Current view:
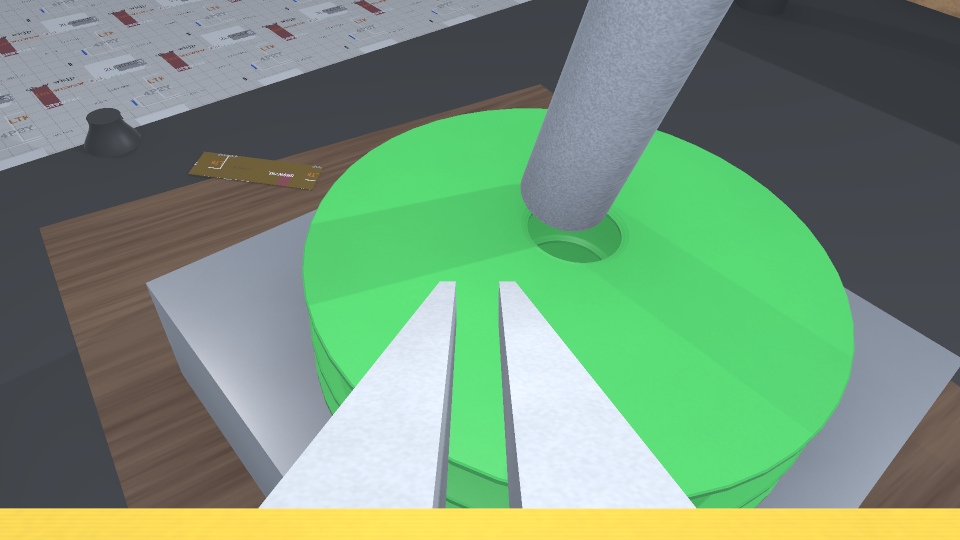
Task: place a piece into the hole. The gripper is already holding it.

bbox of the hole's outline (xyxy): [528, 198, 622, 260]
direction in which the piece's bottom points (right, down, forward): [-0.18, 0.52, 0.84]
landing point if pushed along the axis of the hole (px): [561, 208]
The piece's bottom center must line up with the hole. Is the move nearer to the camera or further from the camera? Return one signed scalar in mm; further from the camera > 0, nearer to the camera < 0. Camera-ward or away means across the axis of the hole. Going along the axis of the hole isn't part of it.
-8.0
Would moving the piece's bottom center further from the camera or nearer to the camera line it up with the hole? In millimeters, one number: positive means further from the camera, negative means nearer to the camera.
-8.0
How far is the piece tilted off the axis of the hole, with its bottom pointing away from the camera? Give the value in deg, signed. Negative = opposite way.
12
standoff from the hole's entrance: 5.8 mm
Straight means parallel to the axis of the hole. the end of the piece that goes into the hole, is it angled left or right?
left
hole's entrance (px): [574, 227]
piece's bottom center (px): [565, 193]
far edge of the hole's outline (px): [580, 199]
